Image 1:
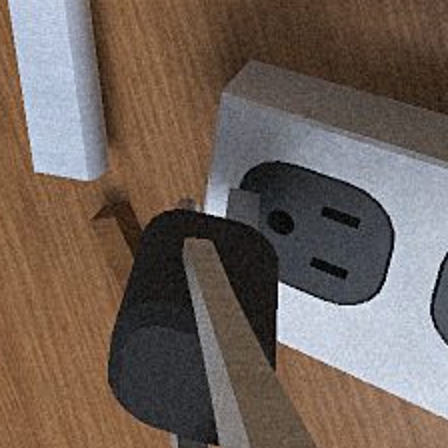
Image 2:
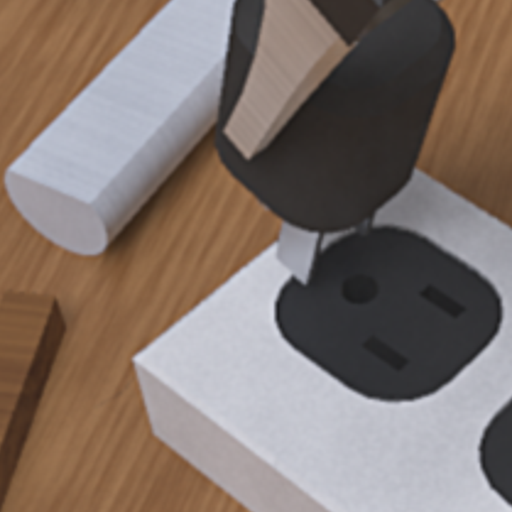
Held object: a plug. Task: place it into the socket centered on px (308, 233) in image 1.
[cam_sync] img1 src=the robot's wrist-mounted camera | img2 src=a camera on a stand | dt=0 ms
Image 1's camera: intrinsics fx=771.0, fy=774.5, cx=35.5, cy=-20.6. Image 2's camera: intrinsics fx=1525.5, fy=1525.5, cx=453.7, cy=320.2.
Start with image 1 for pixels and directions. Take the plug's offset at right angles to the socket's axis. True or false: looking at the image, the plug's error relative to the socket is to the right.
False

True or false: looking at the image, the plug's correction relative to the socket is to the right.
True

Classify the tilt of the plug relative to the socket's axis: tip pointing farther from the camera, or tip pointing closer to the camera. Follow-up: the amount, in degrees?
Farther, 6.0 deg

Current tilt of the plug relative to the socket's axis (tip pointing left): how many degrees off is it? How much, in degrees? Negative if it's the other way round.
13.7

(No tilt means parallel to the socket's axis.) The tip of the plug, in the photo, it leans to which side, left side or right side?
left
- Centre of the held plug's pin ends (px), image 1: (215, 213)
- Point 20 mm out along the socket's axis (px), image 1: (281, 289)
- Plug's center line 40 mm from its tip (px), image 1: (192, 347)
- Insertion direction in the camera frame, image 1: [0.54, -0.26, 0.80]
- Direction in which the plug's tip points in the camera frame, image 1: [0.31, -0.28, 0.91]
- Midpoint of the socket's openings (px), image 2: (388, 309)
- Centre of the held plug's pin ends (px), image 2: (298, 223)
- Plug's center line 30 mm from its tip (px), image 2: (327, 103)
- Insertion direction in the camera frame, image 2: [0.00, 0.62, 0.79]
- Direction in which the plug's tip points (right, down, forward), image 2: [-0.21, 0.48, 0.85]
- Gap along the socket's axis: 5.6 mm
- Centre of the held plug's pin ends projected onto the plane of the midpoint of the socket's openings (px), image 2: (301, 248)
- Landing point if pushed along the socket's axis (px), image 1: (224, 200)

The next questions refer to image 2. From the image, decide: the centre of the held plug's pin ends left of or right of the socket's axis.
Left

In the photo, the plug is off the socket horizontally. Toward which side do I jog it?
The right side
